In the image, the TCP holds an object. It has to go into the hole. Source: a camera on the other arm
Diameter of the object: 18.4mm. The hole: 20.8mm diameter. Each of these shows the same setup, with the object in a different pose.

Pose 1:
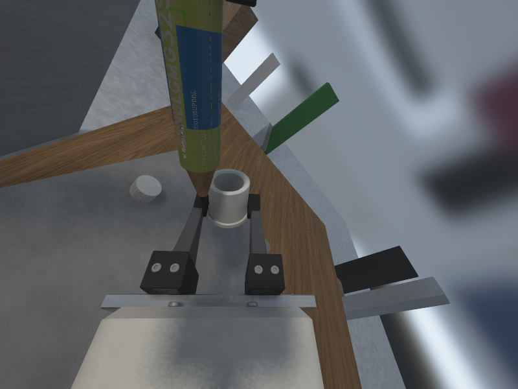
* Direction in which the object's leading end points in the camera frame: [-0.16, 0.73, 0.66]

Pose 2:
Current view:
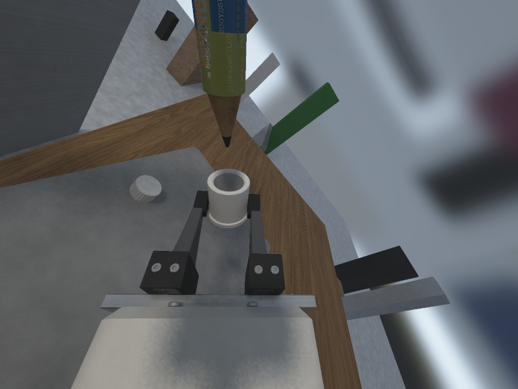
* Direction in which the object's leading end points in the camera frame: [-0.08, 0.71, 0.70]

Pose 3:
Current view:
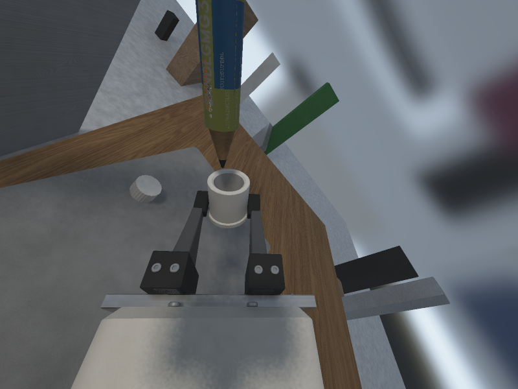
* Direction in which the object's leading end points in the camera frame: [-0.12, 0.74, 0.66]

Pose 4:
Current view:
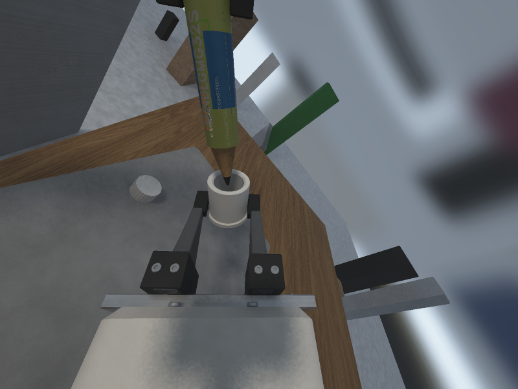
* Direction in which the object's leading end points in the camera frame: [0.00, 0.83, 0.56]

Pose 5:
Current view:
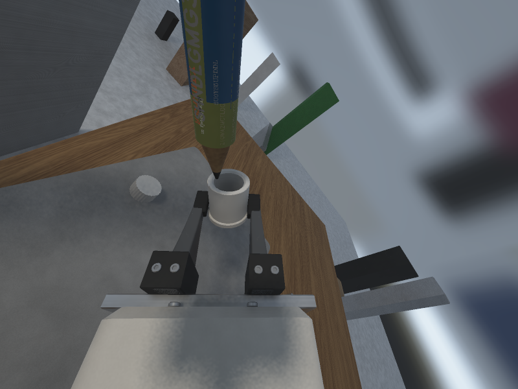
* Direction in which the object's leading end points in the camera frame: [-0.16, 0.63, 0.76]

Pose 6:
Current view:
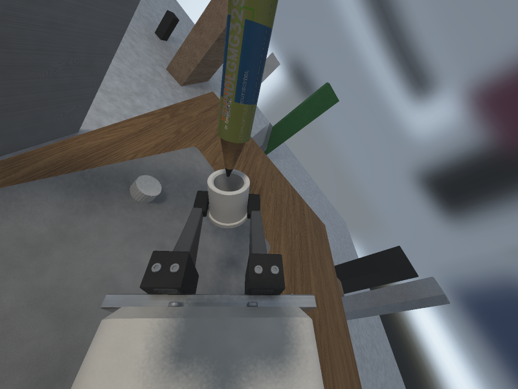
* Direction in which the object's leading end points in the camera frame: [-0.22, 0.75, 0.62]

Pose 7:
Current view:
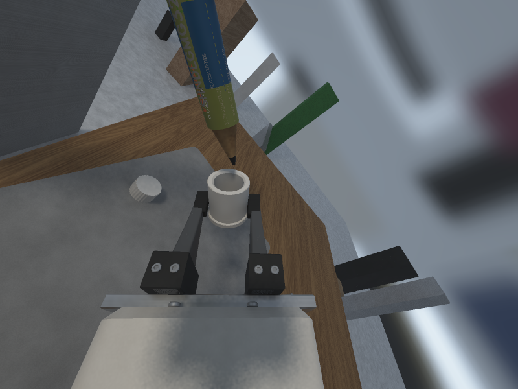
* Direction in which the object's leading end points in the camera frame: [0.13, 0.74, 0.66]

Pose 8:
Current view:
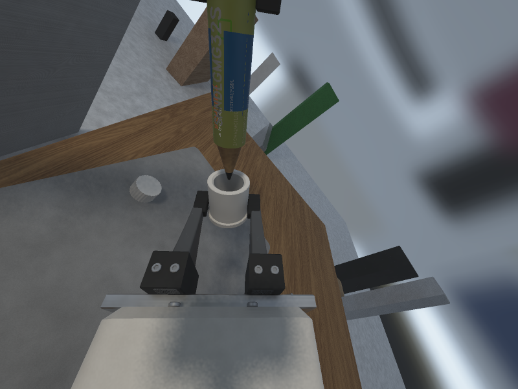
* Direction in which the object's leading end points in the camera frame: [-0.12, 0.74, 0.66]
